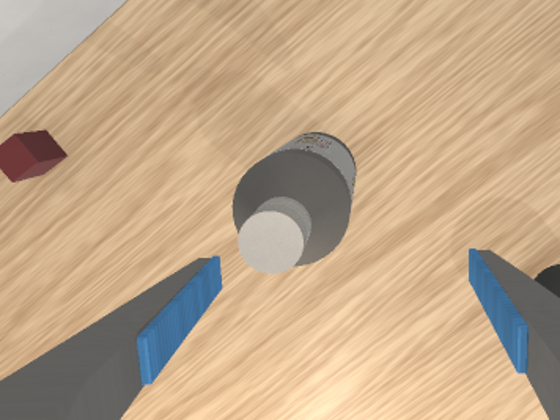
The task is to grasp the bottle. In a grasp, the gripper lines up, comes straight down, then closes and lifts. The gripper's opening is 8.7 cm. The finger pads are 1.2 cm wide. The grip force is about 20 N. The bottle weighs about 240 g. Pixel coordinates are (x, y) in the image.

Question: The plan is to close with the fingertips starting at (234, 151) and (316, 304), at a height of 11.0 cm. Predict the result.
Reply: It's held firmly, and lifts cleanly.
